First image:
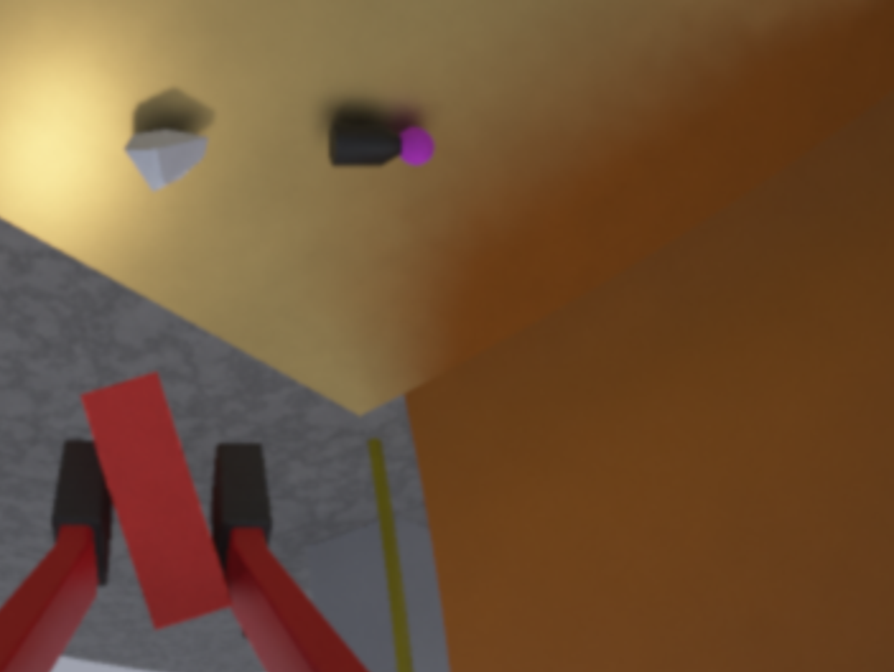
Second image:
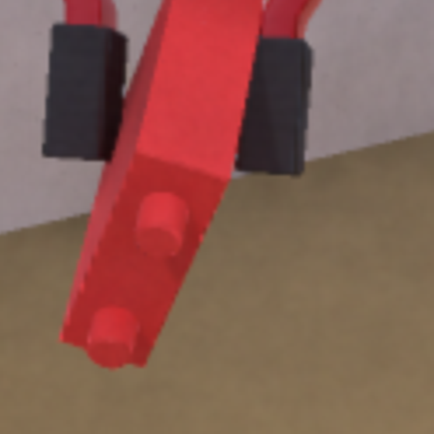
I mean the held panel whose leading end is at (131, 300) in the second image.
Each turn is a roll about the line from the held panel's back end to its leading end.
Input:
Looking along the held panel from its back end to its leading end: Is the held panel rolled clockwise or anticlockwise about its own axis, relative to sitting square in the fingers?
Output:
Anticlockwise
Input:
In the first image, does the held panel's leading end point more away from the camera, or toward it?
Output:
Away
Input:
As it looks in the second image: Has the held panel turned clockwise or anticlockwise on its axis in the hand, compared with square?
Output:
Clockwise
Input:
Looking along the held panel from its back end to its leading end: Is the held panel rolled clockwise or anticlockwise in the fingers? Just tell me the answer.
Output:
Anticlockwise
